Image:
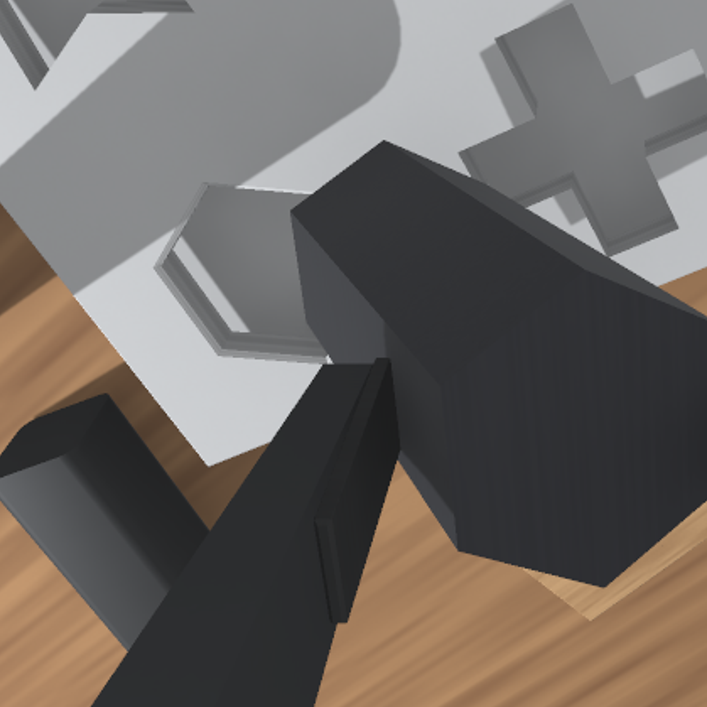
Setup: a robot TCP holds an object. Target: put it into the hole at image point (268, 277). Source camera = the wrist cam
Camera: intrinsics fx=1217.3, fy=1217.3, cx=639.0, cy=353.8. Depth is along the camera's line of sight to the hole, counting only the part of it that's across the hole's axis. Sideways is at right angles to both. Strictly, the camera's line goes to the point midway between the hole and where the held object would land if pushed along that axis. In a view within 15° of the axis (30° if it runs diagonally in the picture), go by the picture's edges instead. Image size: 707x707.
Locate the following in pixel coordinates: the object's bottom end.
(396, 251)

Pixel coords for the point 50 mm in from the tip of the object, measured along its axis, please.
(489, 337)

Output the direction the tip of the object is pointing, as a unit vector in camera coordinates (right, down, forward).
[-0.42, -0.31, 0.85]

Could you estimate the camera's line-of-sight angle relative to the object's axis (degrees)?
20 degrees

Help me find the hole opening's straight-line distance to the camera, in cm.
23.9 cm

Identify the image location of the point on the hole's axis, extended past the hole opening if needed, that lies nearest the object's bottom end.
(247, 316)

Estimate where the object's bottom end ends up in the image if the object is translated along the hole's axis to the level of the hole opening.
(409, 215)

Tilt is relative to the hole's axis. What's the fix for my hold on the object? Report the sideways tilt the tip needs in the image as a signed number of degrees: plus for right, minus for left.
16°

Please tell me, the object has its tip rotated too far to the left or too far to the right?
Too far to the left.

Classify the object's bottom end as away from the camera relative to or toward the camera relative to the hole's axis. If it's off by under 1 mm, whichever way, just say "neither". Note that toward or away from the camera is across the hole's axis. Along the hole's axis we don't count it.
toward

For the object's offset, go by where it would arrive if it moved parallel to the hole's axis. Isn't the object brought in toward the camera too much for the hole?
Yes

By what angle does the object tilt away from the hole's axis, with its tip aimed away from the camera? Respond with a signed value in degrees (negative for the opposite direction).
21

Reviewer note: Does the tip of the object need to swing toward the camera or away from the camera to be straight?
The tip needs to swing 21° toward the camera.
